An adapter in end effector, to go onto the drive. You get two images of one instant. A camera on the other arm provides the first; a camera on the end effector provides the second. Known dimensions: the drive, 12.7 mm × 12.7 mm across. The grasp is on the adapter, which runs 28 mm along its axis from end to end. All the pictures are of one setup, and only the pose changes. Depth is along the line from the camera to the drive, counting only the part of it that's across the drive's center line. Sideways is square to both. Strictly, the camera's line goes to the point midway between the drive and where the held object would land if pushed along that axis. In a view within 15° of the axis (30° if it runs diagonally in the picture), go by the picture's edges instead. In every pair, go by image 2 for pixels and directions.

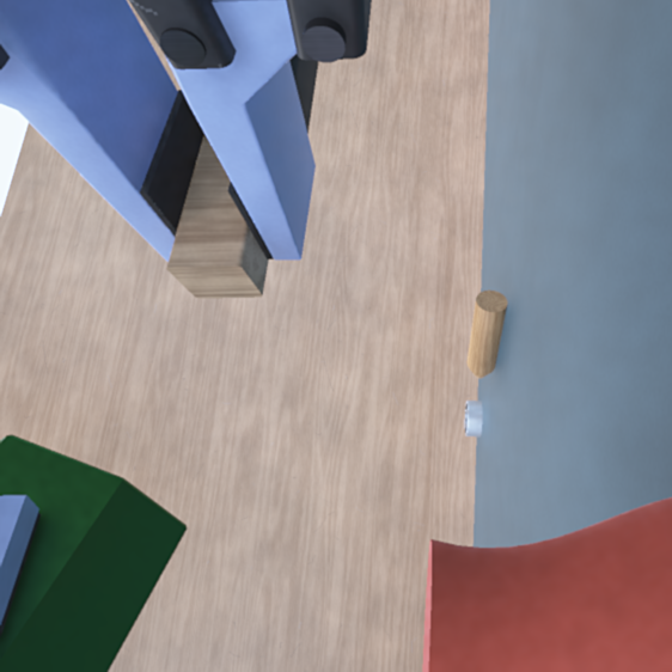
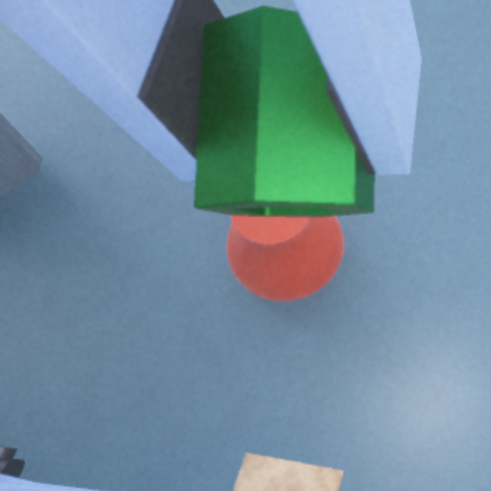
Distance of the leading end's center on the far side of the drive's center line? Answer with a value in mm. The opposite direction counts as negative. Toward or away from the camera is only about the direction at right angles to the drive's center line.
-4

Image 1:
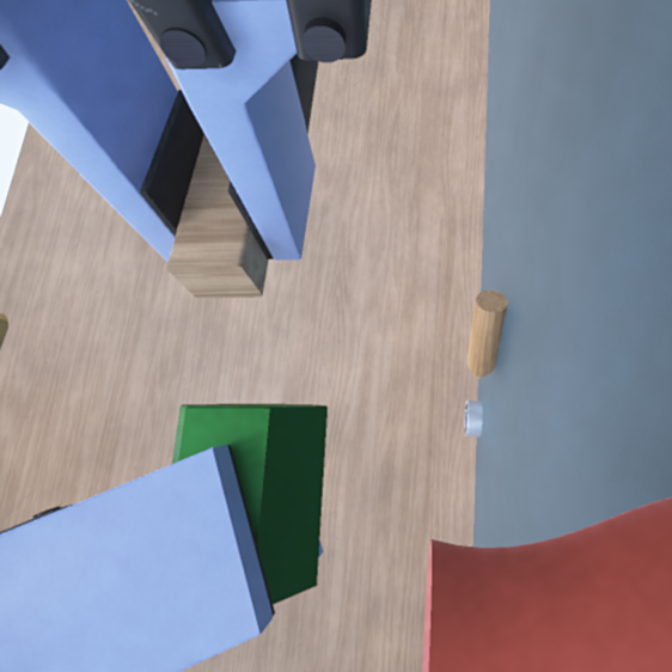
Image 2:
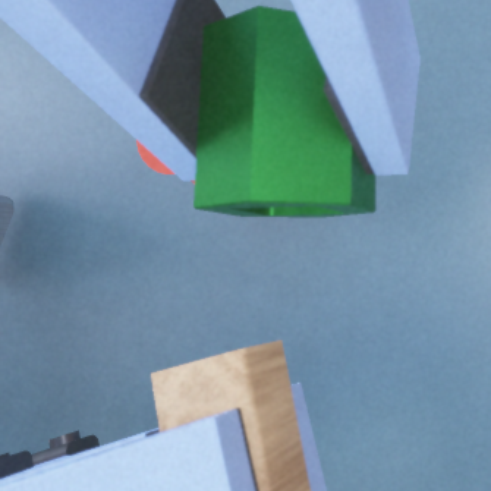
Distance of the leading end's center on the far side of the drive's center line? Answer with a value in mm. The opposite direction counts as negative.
1

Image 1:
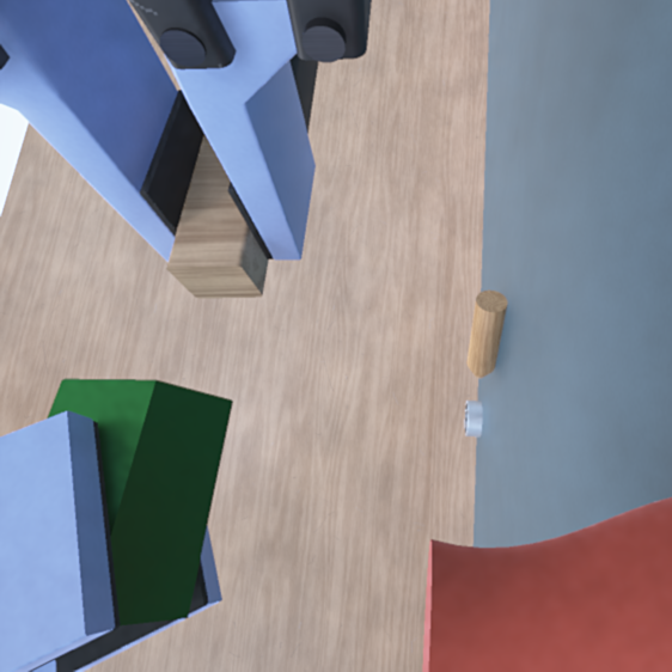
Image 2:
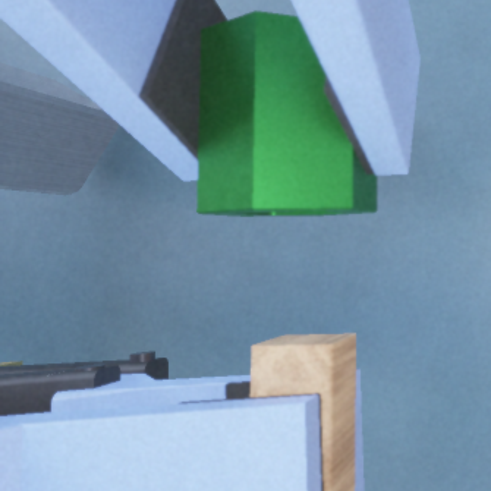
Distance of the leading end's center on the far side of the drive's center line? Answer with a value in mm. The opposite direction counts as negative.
-6
